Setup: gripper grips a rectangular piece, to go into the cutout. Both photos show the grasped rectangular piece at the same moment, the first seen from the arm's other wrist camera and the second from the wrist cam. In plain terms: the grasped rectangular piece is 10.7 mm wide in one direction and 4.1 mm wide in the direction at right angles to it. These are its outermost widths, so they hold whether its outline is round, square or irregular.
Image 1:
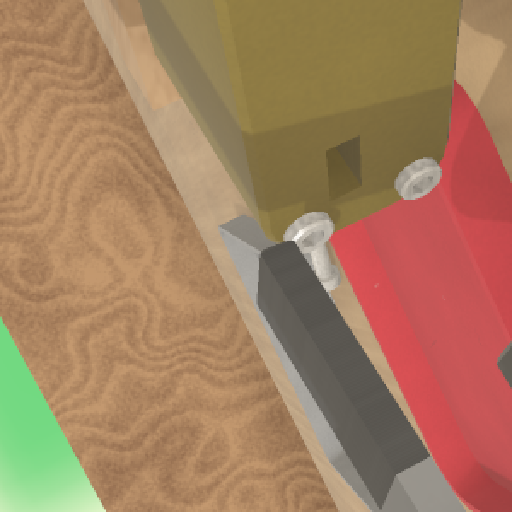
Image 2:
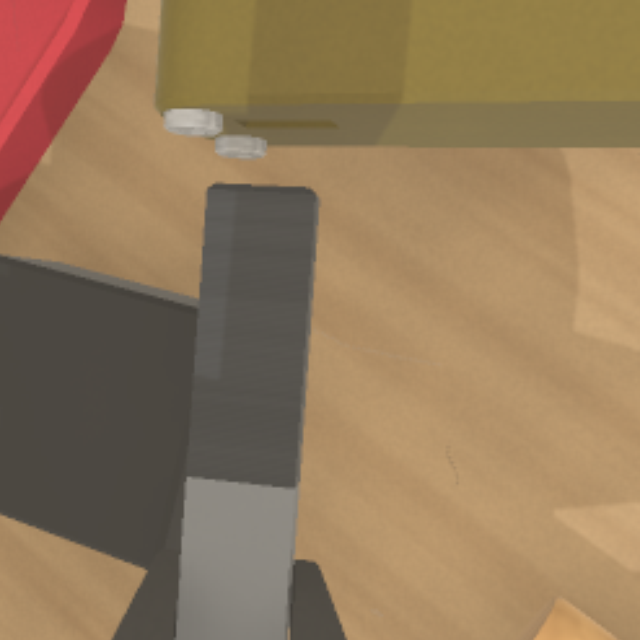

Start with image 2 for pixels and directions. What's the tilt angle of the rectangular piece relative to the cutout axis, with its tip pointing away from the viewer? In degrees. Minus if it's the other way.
-1
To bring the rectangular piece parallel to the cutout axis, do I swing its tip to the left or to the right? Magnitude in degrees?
0 degrees
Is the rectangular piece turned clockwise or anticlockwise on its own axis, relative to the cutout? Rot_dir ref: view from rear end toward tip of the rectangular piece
clockwise
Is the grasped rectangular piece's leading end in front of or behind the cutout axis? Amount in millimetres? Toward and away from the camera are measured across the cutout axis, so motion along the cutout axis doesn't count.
in front, 14 mm
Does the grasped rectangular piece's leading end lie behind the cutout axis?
no
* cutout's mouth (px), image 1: (344, 169)
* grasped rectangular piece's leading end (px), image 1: (271, 268)
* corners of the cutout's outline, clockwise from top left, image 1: (325, 151), (359, 135), (361, 186), (330, 201)
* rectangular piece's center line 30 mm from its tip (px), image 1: (410, 493)
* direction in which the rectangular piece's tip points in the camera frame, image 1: [-0.52, -0.77, 0.37]
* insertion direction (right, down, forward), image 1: [-0.51, -0.77, 0.38]
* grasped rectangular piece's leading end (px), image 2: (264, 186)
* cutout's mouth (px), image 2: (287, 124)
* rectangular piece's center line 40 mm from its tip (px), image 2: (235, 591)
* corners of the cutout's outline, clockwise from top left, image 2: (233, 120), (330, 120), (340, 127), (246, 128)
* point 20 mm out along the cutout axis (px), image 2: (275, 301)
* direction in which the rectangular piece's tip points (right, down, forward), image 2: [0.07, -1.00, 0.00]
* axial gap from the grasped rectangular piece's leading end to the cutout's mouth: 9 mm
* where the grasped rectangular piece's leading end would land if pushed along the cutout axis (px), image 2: (270, 96)
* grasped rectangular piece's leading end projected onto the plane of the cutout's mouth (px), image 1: (236, 209)
